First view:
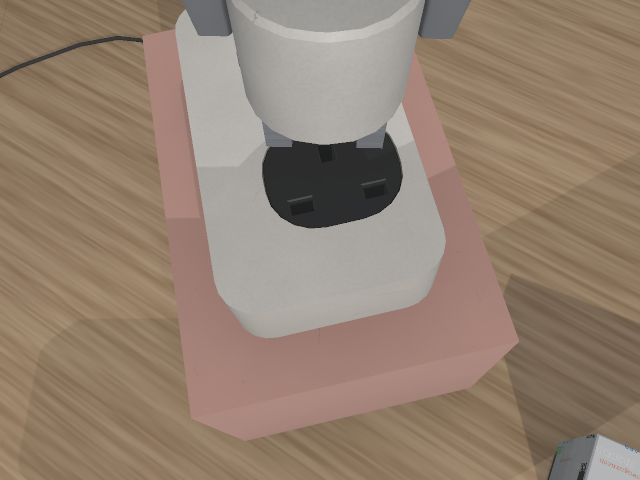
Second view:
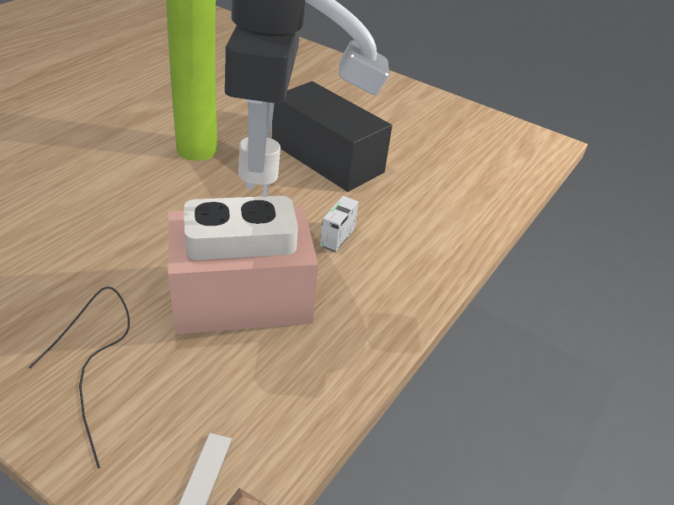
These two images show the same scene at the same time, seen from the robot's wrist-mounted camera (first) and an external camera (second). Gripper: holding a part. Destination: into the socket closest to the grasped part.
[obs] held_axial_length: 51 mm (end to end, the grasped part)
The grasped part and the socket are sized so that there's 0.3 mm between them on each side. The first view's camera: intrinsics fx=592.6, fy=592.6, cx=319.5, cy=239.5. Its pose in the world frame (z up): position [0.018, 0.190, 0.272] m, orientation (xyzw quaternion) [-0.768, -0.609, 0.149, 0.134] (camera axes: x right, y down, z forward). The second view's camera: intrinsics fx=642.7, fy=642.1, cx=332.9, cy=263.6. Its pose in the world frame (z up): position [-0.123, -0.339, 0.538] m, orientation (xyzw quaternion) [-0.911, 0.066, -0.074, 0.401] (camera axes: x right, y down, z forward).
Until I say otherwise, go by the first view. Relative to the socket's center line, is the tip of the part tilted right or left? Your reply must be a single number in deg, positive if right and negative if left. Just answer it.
-3

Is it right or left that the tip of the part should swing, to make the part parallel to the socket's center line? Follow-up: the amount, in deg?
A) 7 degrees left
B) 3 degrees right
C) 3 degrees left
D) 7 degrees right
B

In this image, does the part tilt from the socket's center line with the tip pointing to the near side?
no

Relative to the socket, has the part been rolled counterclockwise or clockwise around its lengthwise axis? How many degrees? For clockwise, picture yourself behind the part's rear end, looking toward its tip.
clockwise, 14 degrees

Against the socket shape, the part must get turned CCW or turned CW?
CCW
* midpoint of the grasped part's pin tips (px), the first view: (324, 108)
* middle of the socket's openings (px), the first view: (331, 169)
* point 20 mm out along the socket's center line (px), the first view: (327, 132)
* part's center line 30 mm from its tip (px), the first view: (325, 26)
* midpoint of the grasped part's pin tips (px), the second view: (257, 188)
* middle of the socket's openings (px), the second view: (258, 211)
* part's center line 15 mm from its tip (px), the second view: (258, 176)
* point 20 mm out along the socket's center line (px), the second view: (258, 196)
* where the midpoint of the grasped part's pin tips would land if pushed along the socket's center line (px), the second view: (257, 211)
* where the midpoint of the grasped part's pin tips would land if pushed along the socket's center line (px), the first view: (330, 166)
